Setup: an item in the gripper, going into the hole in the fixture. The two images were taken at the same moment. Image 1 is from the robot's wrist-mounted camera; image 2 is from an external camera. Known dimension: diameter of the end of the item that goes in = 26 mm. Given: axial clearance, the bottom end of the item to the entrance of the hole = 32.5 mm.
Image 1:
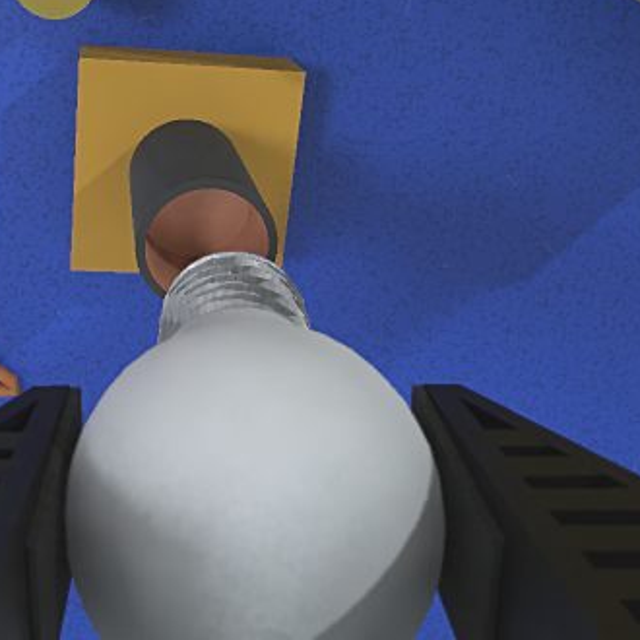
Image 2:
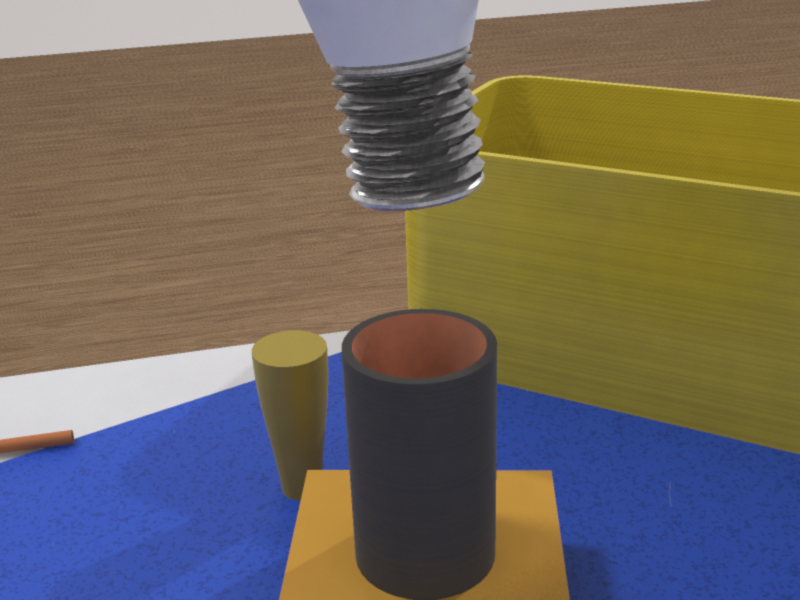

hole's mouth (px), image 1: (207, 247)
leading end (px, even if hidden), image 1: (232, 314)
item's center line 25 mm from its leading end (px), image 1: (239, 383)
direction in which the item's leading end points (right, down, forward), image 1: [0.01, -0.25, 0.97]
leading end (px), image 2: (418, 189)
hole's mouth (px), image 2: (419, 343)
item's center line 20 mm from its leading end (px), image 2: (403, 83)
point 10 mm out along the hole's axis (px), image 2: (417, 299)
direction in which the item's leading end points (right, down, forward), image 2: [0.14, 0.91, 0.39]
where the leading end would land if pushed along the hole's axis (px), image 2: (422, 342)
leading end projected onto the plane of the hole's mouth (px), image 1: (210, 244)
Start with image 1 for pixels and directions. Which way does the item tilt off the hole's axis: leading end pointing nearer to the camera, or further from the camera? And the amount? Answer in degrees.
further, 5 degrees
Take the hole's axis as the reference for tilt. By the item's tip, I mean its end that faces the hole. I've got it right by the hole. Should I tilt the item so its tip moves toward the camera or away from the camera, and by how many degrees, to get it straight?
Tip toward the camera, 5°
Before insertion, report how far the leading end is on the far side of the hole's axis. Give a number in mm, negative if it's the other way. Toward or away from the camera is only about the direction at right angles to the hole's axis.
-0.3
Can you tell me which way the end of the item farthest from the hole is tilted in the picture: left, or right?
Left
